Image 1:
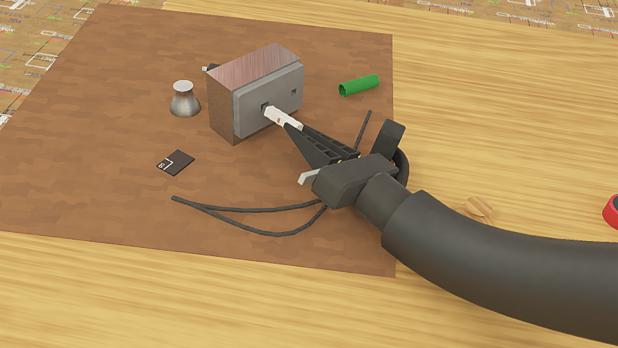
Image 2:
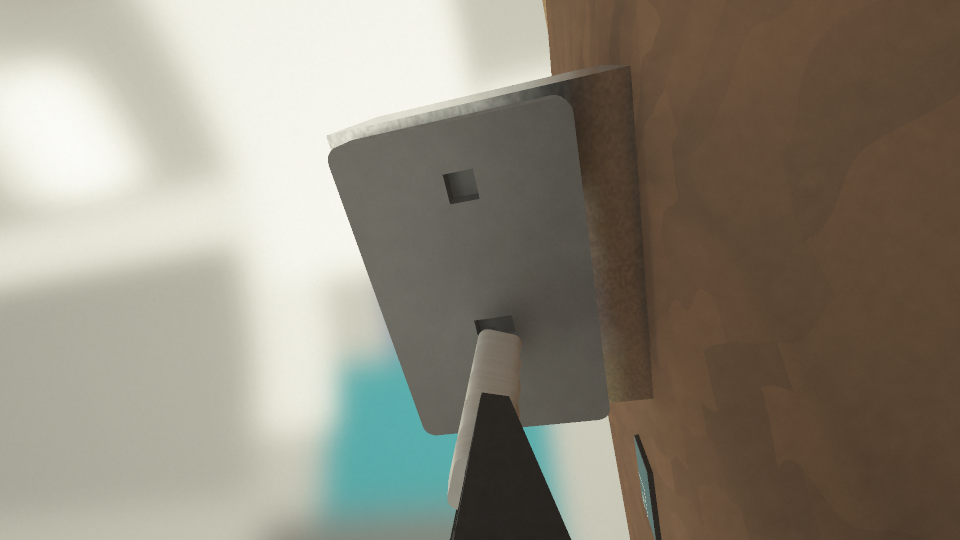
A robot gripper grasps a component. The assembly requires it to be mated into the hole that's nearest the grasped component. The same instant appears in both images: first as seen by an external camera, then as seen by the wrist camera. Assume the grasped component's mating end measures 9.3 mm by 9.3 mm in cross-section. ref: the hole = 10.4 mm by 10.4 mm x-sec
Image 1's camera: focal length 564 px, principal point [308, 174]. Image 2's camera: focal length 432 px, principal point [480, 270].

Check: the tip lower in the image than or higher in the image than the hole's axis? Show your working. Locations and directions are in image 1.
Tip at [265, 108], hole at [264, 106]
Gap along the axis ≈ 2.2 mm
Pushed straight in, it lands at [263, 107]
Its miss has a component of 1.2 px down in the image
Scale that way ≈ 0.95 px/mm
Offset = 1.2 / 0.95 = 1.3 mm
=> lower

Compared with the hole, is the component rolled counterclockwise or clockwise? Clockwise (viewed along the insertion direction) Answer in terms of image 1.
clockwise

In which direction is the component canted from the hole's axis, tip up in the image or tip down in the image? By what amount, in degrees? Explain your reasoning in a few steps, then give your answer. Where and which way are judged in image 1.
Tip at [265, 108]
30 mm back along its center line: [286, 121]
If it were straight, that would be at [284, 122]
The difference has a component of 1.8 px up in the image
At about 0.97 px/mm, that's 1.8 / 0.97 = 1.9 mm
Its back end leans asin(1.9 / 30) = 4° that way, so its tip points down in the image
=> down, 4°

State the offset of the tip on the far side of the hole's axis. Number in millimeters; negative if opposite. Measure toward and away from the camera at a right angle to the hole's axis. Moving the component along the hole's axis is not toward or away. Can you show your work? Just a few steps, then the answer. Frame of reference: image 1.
Image 1: tip at [265, 108], hole at [264, 106]
Image 2: tip at [498, 342], hole at [496, 334]
Let g be the gap along the axis, d the offset away from image 1's camera, and s the offset downward in image 1
s ≈ 1.3 mm
In image 1 it looks 1.3 mm out along the axis: 0.8 g + 0.6 d = 1.3
In image 2 it looks 2.3 mm out along the axis: 0.56 g - 0.69 d + 0.45 s = 2.3
Solving: g = 2.2 mm, d = -0.7 mm
=> -0.7

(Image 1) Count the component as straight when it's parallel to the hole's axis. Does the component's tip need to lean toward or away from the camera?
It needs to lean away from the camera.

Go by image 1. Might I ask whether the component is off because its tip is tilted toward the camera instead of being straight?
Yes
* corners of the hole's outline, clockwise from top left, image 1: [261, 104], [268, 100], [268, 108], [261, 112]
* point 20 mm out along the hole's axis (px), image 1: [277, 115]
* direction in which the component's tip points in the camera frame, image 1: [-0.75, -0.50, 0.43]
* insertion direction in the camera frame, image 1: [-0.69, -0.53, 0.49]
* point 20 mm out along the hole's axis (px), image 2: [491, 382]
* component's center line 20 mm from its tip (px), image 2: [492, 387]
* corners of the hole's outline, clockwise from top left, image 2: [473, 320], [511, 315], [518, 347], [482, 351]
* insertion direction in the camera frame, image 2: [0.09, -0.43, 0.90]
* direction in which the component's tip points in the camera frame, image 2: [0.10, -0.35, 0.93]
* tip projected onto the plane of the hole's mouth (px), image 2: [498, 338]

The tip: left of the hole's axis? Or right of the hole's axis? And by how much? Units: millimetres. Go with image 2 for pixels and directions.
right, 0.7 mm

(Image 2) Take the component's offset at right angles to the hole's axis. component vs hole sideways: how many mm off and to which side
0.7 mm, right

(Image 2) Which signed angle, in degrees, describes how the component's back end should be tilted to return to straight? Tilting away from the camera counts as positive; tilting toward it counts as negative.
+5°
